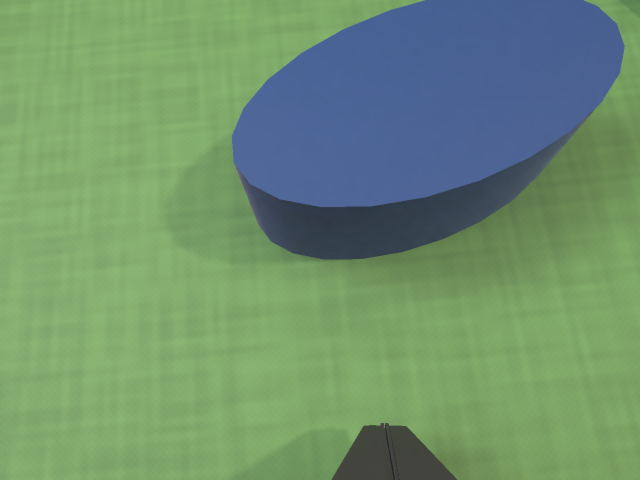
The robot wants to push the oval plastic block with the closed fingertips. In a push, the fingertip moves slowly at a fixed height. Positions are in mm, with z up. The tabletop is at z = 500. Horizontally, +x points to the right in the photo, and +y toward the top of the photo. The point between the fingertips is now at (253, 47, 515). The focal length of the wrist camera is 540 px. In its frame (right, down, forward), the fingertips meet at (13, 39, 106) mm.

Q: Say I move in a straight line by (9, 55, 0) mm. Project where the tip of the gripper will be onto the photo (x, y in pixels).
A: (414, 179)

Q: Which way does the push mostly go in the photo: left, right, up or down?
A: up

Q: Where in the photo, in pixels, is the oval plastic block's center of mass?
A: (418, 134)

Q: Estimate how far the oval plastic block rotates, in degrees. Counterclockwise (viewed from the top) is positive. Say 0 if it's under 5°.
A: 0

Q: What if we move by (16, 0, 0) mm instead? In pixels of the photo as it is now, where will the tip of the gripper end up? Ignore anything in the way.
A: (464, 436)

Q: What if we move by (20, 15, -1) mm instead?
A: (475, 358)

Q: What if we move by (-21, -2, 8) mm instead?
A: (272, 451)

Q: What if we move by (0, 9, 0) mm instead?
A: (383, 386)
